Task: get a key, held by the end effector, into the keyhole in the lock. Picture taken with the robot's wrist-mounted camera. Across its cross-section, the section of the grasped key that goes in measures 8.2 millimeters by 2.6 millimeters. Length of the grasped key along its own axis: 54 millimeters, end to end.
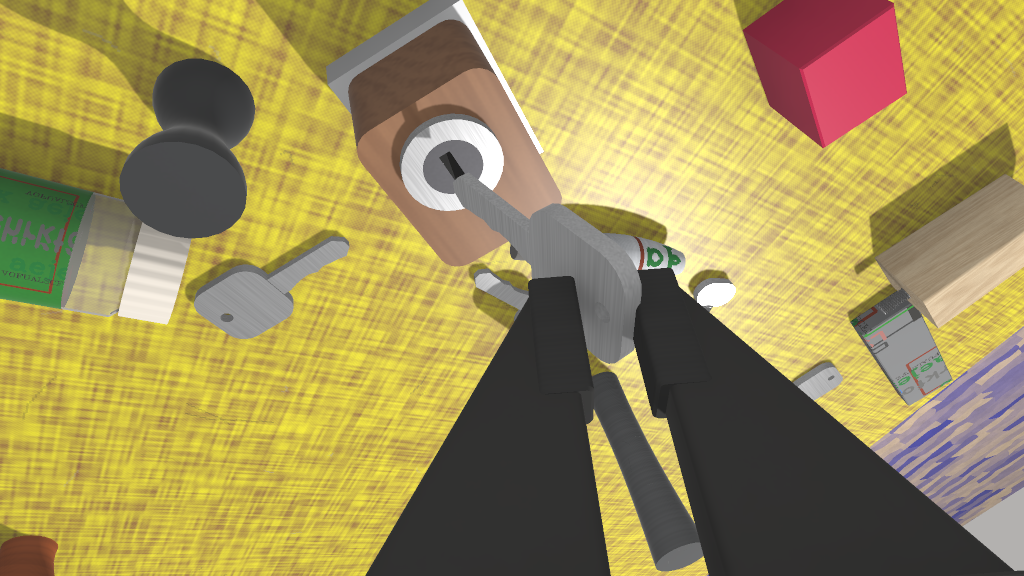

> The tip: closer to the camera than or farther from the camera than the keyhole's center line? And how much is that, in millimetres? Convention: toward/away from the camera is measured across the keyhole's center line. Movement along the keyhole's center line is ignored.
Closer, 1.4 mm

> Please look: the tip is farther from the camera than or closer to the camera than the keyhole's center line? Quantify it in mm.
Closer, 1.4 mm

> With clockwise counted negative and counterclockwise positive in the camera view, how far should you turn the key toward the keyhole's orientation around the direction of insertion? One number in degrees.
+22°

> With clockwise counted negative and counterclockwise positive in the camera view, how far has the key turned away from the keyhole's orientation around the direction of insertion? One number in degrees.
-22°

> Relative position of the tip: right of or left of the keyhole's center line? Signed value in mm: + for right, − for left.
-0.2

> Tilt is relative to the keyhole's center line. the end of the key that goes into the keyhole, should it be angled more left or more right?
right

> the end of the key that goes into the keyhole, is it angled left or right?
left

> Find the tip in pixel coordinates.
(458, 184)

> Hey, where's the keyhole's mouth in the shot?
(453, 167)

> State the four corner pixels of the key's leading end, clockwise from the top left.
(452, 182), (462, 177), (464, 187), (454, 191)

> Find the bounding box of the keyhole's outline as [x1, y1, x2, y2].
[438, 150, 467, 183]

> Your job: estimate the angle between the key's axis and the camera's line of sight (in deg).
42°

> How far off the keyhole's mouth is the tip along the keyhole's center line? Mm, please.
9.3 mm

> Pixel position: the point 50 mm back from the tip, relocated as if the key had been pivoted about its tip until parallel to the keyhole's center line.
(518, 349)

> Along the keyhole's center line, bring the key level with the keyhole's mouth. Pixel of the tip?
(450, 163)

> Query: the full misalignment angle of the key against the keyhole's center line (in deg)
21°
